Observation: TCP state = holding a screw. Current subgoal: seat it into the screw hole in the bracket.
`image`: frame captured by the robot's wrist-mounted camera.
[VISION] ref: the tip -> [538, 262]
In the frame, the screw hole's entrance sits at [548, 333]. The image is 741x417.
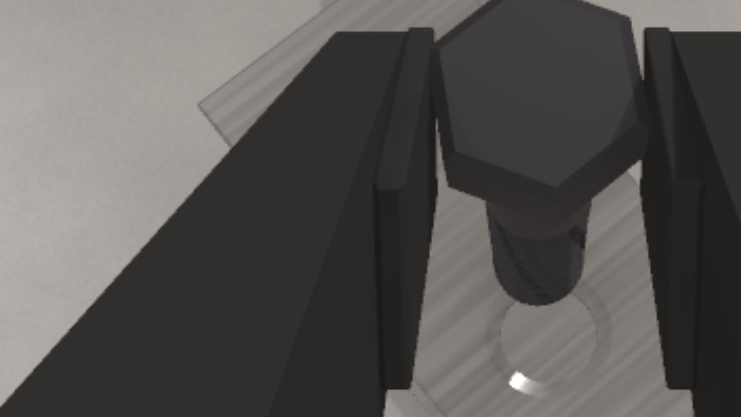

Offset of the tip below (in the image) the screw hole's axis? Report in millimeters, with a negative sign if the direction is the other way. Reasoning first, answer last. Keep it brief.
Tip at [538, 262], screw hole at [548, 333]
Gap along the axis ≈ 2.2 mm
Pushed straight in, it lands at [538, 266]
Its miss has a component of 66.9 px toward the top of the picture
Scale that way ≈ 7.58 px/mm
Offset = 66.9 / 7.58 = 8.8 mm
Answer: -8.8
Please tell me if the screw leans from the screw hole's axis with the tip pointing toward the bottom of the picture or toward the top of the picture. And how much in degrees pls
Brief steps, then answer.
Tip at [538, 262]
50 mm back along its center line: [538, 161]
If it were straight, that would be at [538, 161]
The difference has a component of 0.0 px toward the top of the picture
At about 9.41 px/mm, that's 0.0 / 9.41 = 0.0 mm
Its tail end leans asin(0.0 / 50) = 0° that way
Answer: 0°
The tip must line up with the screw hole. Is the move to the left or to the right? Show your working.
Tip at [538, 262], screw hole at [548, 333]
Gap along the axis ≈ 2.2 mm
Pushed straight in, it lands at [538, 266]
Its miss has a component of 10.1 px to the left
Scale that way ≈ 7.62 px/mm
Offset = 10.1 / 7.62 = 1.3 mm
Answer: right
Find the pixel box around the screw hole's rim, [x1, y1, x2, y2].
[500, 285, 596, 381]
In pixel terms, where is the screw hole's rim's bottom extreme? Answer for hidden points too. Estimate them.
[548, 381]
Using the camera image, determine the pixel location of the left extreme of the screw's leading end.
[494, 262]
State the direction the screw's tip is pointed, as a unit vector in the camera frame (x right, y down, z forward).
[0.00, 0.34, 0.94]
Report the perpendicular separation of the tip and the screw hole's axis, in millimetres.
8.9 mm
